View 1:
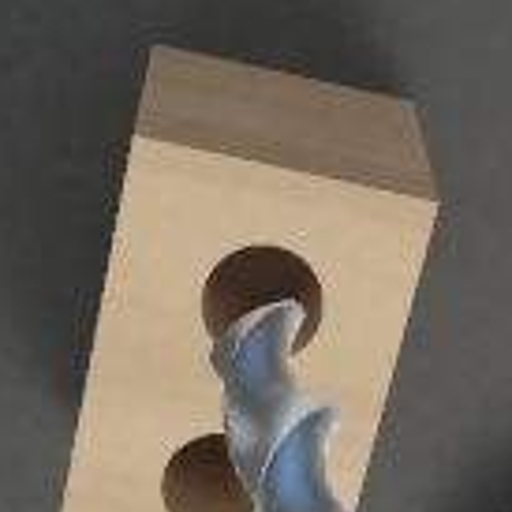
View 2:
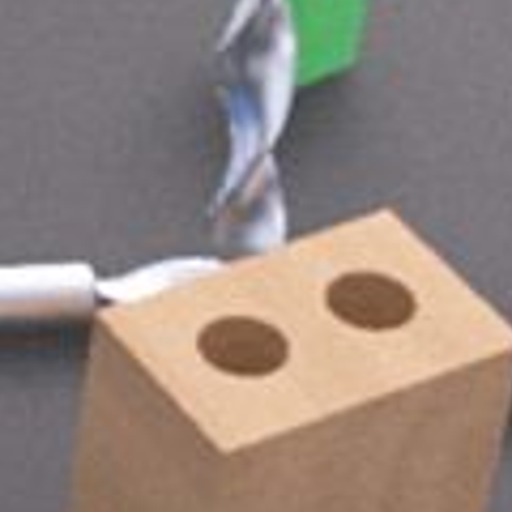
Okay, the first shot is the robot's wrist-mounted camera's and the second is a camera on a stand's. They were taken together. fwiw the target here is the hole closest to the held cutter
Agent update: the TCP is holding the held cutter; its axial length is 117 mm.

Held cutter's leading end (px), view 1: [256, 335]
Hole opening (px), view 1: [262, 305]
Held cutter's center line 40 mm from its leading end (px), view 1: [298, 474]
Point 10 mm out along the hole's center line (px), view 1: [262, 331]
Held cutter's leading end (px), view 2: [244, 238]
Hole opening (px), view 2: [243, 346]
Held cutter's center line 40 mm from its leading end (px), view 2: [257, 30]
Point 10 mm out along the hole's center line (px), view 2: [250, 301]
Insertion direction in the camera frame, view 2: [0.02, 0.74, 0.67]
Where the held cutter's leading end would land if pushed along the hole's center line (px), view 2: [223, 362]
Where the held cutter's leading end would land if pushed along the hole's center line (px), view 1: [257, 262]

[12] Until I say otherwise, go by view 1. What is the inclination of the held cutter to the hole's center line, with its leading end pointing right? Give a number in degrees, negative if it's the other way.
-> -6.0

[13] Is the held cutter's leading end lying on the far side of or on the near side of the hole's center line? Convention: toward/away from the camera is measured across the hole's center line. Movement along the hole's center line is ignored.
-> Near side

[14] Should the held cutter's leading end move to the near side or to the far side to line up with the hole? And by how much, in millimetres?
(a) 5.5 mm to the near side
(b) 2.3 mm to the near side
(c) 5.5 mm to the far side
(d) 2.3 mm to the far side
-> c

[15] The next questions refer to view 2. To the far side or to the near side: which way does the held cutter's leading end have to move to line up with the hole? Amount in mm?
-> Far side, 4.8 mm

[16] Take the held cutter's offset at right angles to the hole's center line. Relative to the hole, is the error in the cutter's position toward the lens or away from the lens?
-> Toward the lens

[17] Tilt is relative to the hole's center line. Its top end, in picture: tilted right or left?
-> left

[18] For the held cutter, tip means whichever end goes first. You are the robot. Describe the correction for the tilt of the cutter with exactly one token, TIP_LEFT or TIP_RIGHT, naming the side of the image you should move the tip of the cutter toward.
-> TIP_LEFT
